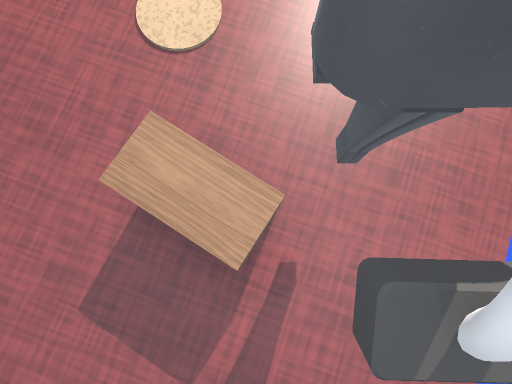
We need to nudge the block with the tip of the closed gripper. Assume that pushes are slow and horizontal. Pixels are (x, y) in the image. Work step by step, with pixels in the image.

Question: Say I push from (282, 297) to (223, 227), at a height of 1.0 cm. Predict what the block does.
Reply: Center of mass: (201, 198)
Looking along the push, its line passes 0.1 cm left of the center of mass.
That leaves almost no lever to turn it.
Answer: It slides along with almost no turn.
